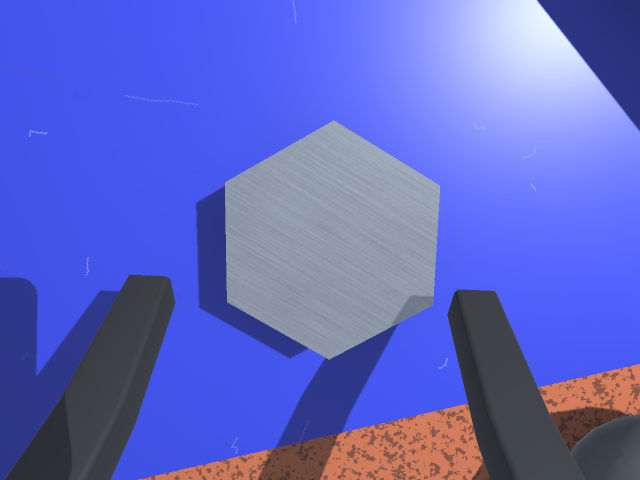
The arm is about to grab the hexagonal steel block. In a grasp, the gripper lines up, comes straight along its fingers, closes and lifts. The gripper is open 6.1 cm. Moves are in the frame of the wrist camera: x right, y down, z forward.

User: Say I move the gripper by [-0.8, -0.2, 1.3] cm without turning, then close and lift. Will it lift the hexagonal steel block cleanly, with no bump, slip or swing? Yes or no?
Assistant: No

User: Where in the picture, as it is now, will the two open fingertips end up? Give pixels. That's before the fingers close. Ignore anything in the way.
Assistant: [156, 279] and [403, 290]

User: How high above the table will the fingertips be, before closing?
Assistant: 1.6 cm
